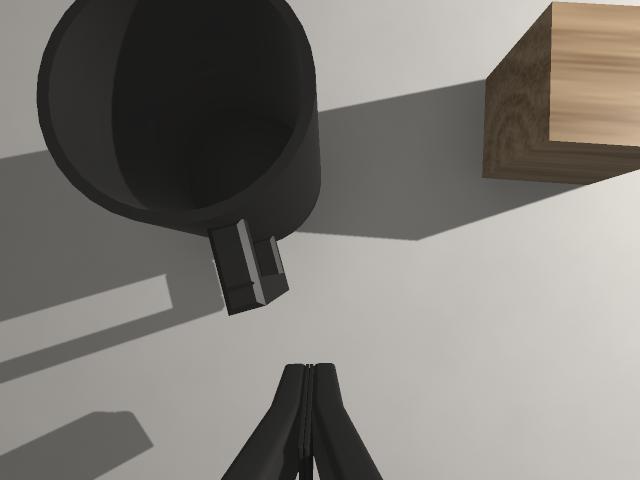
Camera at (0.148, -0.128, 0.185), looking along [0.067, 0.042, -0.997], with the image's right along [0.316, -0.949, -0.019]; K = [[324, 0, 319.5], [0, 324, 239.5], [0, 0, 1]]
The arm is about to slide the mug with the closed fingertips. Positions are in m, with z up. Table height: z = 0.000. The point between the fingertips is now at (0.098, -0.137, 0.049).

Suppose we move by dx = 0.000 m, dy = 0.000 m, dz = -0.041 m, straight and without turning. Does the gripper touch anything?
No

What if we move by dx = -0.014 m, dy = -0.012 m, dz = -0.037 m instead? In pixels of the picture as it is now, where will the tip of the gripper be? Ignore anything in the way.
(327, 394)
